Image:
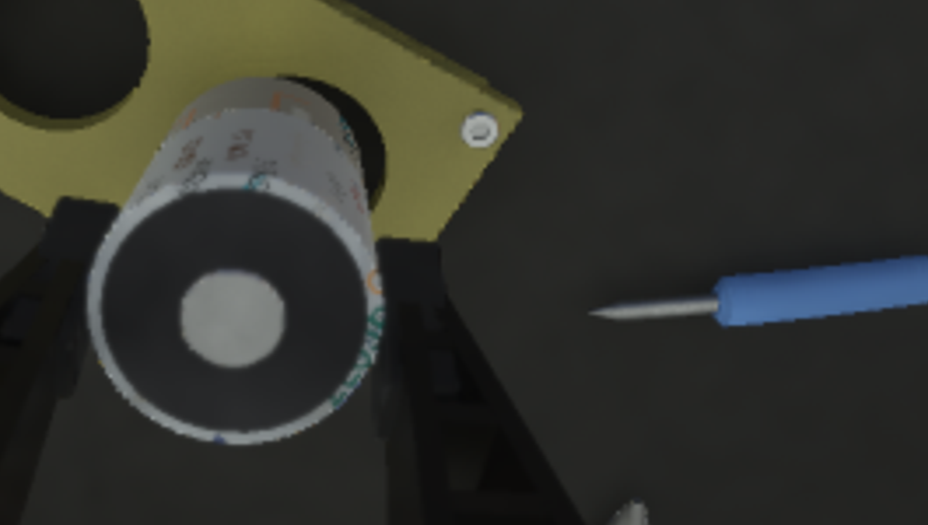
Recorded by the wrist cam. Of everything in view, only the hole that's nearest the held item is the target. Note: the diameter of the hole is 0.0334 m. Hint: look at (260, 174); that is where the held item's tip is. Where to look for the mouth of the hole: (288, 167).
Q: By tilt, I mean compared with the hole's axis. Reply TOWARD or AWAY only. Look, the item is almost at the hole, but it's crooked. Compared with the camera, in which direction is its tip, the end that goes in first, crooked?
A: AWAY
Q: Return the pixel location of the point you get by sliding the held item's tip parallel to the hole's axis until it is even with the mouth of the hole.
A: (262, 162)
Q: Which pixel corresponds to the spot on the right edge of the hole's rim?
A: (386, 176)
